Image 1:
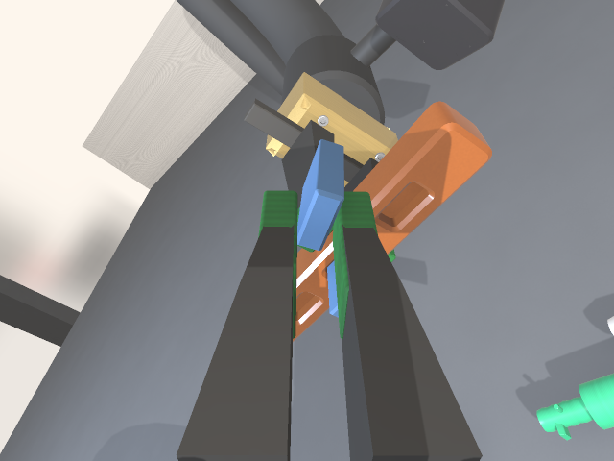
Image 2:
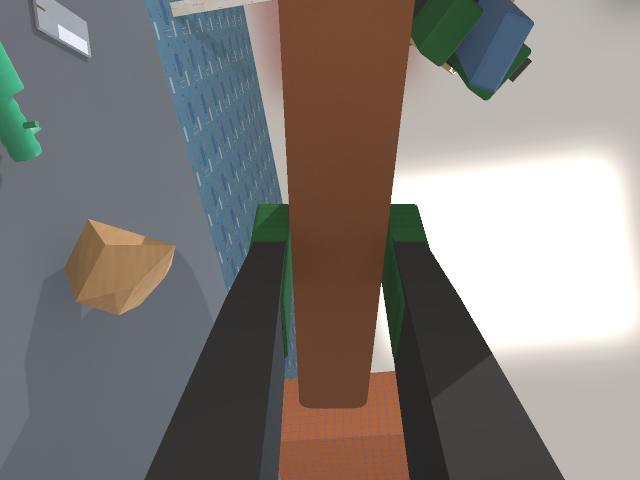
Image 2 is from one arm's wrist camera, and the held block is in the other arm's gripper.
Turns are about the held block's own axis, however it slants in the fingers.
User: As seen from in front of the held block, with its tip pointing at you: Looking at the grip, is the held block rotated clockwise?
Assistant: no
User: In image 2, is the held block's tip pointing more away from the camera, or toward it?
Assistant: toward
